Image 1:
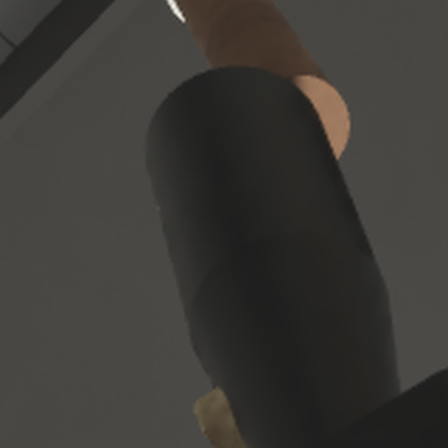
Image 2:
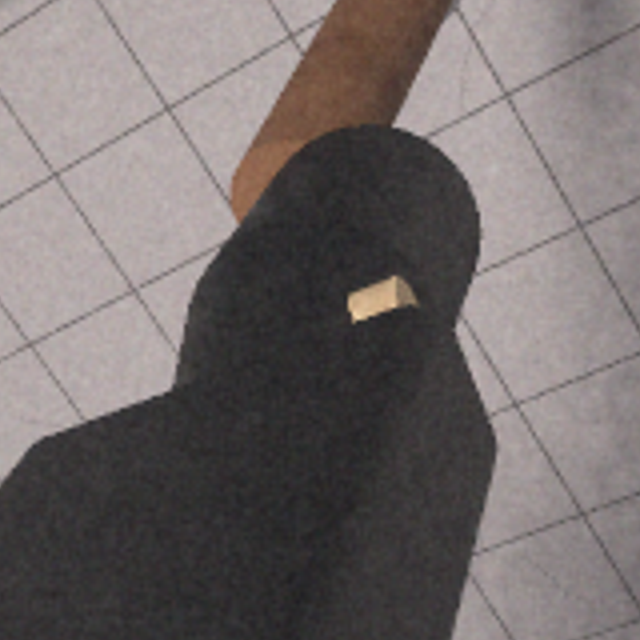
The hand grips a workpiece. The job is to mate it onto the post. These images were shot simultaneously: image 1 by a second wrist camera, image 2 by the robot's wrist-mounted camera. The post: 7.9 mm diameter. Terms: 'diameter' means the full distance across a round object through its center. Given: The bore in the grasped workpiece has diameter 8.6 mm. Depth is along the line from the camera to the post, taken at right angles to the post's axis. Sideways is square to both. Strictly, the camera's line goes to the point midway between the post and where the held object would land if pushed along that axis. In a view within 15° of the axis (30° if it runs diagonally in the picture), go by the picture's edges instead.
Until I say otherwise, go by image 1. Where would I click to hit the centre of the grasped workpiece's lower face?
(236, 150)

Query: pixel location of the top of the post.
(300, 127)

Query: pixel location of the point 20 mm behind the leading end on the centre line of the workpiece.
(289, 314)

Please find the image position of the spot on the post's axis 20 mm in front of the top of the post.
(366, 232)

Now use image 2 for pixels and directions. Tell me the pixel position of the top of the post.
(289, 199)

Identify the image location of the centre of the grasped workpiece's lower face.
(368, 236)

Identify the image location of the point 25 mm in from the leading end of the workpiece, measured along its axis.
(297, 372)

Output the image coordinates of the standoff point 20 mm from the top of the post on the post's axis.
(206, 355)

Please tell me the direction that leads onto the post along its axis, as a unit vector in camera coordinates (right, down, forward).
[0.33, -0.63, 0.70]

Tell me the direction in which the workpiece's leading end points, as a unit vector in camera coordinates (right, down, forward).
[0.29, -0.48, 0.83]

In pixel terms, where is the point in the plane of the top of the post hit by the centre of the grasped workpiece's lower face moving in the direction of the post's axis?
(378, 214)

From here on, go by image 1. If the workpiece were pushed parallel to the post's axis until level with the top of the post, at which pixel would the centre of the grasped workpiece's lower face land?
(228, 135)

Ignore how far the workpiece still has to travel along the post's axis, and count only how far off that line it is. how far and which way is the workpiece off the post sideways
5.2 mm left

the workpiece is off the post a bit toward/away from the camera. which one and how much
toward, 2.4 mm

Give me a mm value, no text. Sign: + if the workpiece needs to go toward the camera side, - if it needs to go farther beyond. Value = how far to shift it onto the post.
-2.4

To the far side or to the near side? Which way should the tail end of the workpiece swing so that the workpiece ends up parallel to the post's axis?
Near side

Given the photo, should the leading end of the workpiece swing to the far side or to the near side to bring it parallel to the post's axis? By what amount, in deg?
9 degrees to the far side

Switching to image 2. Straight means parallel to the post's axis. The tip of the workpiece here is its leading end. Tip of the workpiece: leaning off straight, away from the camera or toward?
Away

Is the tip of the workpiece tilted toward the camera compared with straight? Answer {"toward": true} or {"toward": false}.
{"toward": false}
